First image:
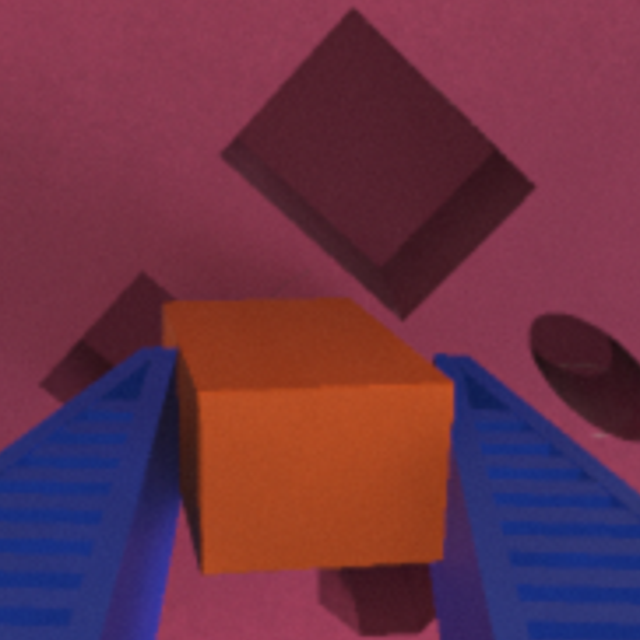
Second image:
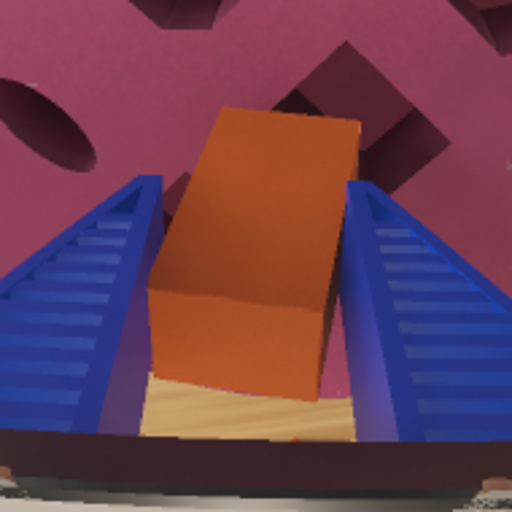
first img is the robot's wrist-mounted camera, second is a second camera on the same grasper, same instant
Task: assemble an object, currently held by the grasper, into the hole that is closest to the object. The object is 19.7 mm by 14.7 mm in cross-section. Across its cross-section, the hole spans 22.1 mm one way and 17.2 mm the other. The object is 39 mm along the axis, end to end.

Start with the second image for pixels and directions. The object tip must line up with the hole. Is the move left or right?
Right
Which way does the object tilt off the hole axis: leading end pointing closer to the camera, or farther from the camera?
Closer
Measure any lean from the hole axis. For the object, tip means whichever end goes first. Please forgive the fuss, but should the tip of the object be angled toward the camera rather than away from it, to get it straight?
No
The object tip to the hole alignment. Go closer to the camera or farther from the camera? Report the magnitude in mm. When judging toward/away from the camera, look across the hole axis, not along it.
3.5 mm closer
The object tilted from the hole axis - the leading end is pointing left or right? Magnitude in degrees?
6° right
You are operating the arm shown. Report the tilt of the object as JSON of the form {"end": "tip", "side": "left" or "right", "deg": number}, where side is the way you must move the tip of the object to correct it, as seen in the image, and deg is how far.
{"end": "tip", "side": "left", "deg": 6}
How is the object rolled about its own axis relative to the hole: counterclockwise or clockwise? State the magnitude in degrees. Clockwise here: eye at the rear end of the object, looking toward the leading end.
42° counterclockwise
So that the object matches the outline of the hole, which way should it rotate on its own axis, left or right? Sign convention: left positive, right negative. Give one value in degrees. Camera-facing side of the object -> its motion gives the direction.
-42
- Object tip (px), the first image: (257, 367)
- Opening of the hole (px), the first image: (168, 393)
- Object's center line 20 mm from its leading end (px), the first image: (287, 416)
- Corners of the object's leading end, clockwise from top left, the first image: (162, 301), (349, 296), (347, 430), (165, 437)
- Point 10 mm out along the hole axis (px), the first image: (165, 429)
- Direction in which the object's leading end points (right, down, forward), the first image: [-0.16, -0.27, 0.95]
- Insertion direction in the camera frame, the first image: [-0.05, -0.39, 0.92]
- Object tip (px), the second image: (290, 156)
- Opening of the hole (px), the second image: (357, 130)
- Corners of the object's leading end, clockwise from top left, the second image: (222, 105), (361, 120), (354, 205), (224, 190)
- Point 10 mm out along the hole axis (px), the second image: (358, 161)
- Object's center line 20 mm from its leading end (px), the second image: (264, 241)
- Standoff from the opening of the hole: 2.1 mm
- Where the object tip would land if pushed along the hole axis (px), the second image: (290, 150)
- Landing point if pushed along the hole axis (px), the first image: (256, 361)
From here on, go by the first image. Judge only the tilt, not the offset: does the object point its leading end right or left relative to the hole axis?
Left
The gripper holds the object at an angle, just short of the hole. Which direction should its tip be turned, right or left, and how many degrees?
Right, 6 degrees
